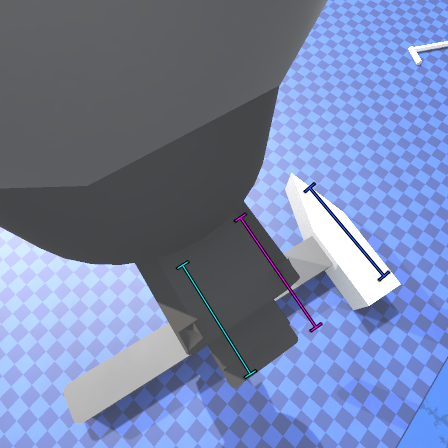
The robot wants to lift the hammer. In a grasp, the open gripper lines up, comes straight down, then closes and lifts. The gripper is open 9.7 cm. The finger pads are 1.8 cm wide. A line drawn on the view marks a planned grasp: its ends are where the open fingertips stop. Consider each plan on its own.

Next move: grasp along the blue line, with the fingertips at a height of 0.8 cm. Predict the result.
A finger hits the hammer on the way in.

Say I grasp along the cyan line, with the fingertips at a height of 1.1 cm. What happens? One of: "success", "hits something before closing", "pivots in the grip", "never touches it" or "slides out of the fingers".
pivots in the grip
